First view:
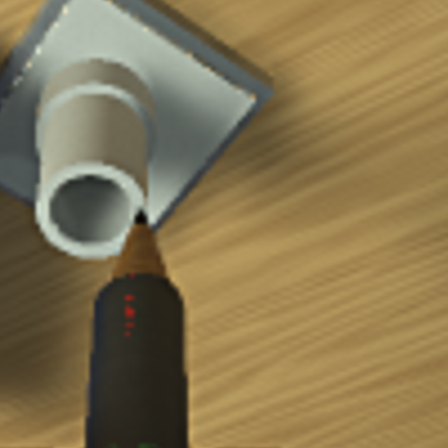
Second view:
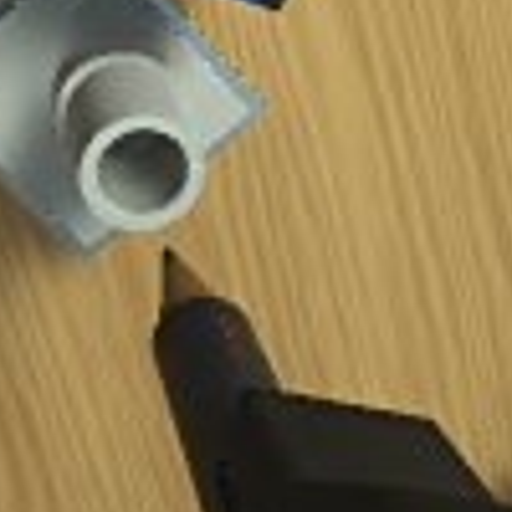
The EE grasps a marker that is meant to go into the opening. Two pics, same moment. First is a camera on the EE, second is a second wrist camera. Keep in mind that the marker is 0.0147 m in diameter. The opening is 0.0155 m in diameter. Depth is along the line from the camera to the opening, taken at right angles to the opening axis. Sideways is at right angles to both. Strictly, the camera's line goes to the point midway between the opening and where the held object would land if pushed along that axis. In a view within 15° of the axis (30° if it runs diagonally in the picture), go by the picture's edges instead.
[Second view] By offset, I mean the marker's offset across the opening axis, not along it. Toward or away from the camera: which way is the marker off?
Away from the camera

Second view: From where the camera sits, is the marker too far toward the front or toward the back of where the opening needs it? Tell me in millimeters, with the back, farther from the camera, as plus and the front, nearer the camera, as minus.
+10.8 mm

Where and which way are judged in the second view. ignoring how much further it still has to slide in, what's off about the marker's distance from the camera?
it's too far
